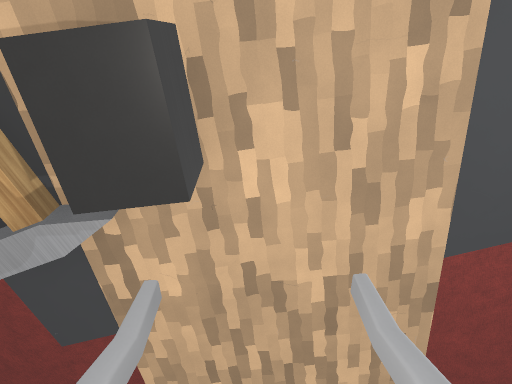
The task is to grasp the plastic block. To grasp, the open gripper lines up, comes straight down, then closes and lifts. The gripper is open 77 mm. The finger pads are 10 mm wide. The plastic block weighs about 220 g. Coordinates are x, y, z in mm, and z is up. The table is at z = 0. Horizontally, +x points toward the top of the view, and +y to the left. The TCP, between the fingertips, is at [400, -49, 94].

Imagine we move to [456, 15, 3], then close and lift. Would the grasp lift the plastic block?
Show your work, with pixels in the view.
Open fingertips: [76, 104] and [209, 100]
Their height above the table: 3 mm
Way in: clear.
The fingers overlap it by 50 mm from their tips.
Width at the pads: 59 mm
Once gripped, the pads press on it about 5° from head-on.
Weight: about 220 g
Center of mass: [125, 116], 2 mm horizontally from the middle of where it's gripped
The pads can hold that.
Answer: Yes
